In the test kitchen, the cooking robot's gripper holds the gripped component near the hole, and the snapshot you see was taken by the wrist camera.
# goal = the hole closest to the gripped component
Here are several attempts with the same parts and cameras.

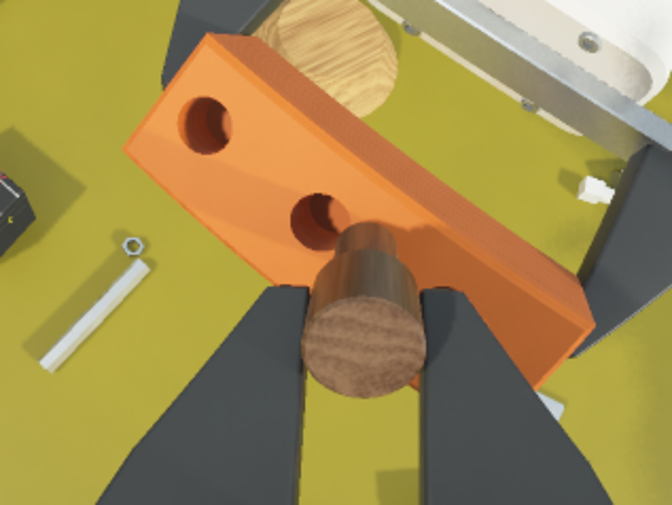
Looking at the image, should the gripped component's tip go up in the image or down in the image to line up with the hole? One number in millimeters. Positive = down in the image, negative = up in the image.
-3.5
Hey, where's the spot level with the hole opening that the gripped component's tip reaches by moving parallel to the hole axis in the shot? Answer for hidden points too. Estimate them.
(367, 245)

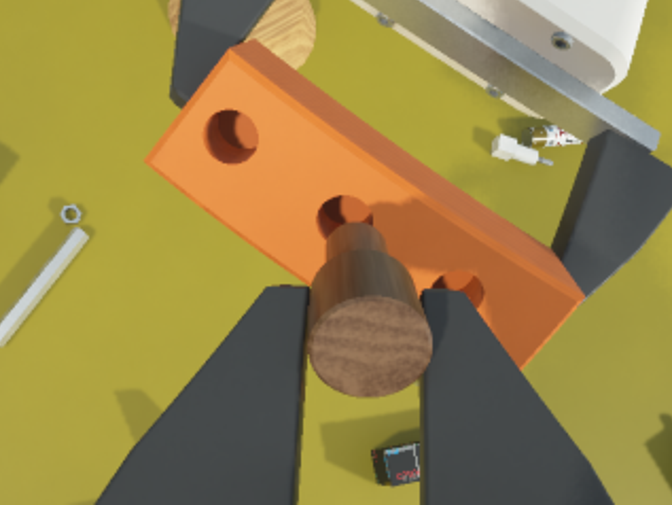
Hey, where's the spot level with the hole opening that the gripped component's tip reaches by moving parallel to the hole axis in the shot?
(357, 221)

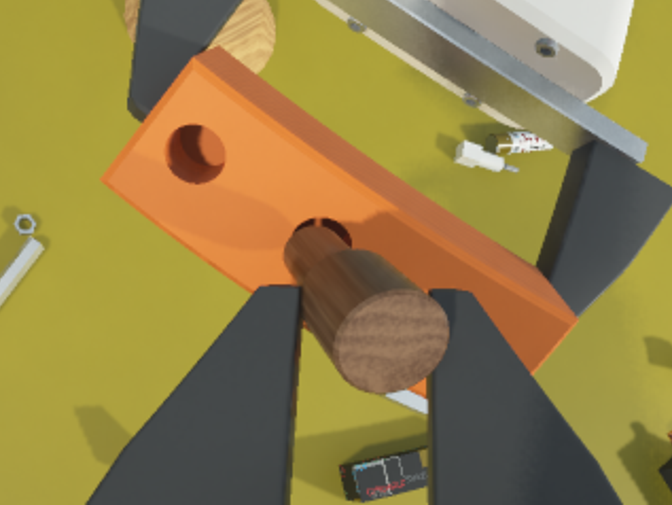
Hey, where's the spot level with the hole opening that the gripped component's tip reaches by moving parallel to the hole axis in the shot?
(311, 245)
